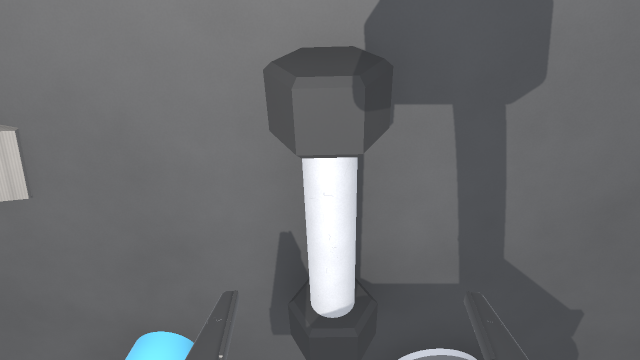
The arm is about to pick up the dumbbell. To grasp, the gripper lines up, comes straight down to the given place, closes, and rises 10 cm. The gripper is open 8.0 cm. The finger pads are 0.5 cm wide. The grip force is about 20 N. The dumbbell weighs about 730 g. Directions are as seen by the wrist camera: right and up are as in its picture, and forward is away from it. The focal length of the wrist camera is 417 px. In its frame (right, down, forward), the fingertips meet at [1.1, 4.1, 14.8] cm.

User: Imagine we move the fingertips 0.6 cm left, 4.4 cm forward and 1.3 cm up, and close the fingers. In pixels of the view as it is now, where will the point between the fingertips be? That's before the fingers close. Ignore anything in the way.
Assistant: [331, 240]

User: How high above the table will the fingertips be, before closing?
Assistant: 3.2 cm

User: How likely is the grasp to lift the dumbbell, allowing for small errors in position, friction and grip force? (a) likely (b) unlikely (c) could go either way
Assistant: b

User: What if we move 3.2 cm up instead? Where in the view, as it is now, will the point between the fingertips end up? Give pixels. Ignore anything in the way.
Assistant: [351, 206]

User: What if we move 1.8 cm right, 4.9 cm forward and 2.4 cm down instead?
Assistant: [381, 316]
